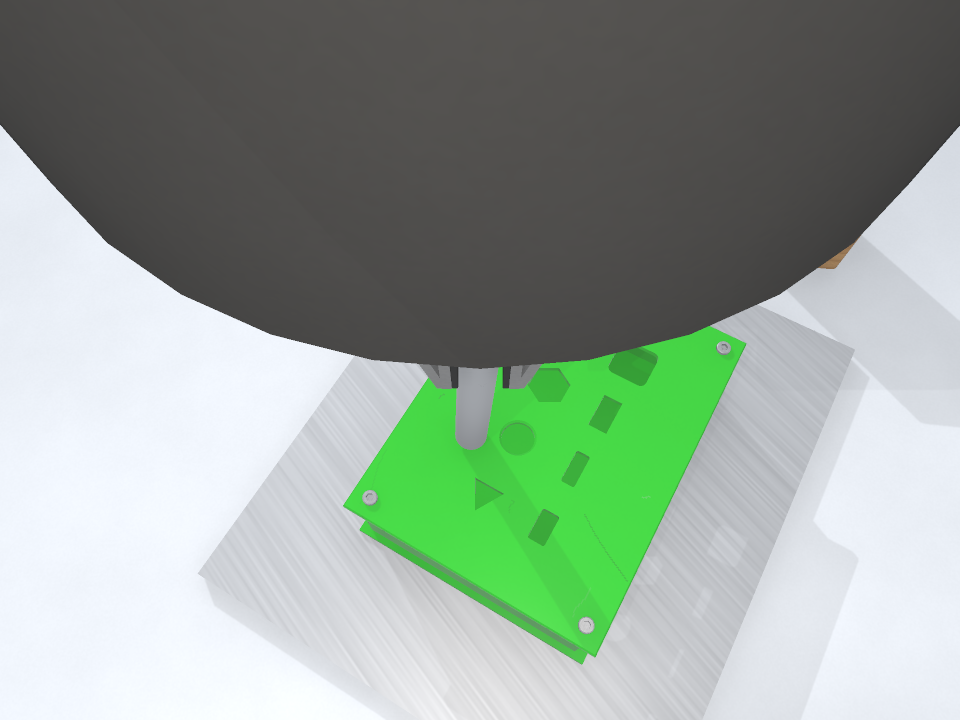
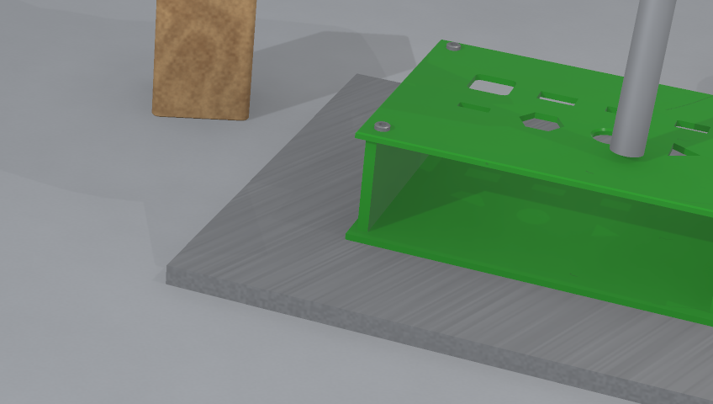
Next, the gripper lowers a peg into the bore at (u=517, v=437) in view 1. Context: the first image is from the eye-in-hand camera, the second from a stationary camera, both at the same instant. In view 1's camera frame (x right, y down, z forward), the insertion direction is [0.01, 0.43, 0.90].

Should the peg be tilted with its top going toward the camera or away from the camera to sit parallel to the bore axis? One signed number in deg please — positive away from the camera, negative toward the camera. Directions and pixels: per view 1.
3.3
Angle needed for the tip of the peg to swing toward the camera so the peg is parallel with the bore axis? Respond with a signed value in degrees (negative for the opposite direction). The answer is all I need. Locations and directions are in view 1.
3.3
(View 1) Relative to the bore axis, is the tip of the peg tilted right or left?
left
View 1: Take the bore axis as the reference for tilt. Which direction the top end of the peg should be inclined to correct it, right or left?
It should be inclined to the left.
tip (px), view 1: (471, 434)
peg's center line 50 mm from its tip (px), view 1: (477, 370)
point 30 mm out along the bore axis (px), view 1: (522, 397)
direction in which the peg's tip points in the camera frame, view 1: [-0.04, 0.37, 0.93]
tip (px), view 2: (626, 150)
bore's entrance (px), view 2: (610, 136)
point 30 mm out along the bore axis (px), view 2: (627, 30)
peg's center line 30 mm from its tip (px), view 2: (649, 40)
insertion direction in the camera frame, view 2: [-0.09, 0.89, 0.44]
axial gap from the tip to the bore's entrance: 2 mm
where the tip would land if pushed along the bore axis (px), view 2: (625, 157)
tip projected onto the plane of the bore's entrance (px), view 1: (471, 436)
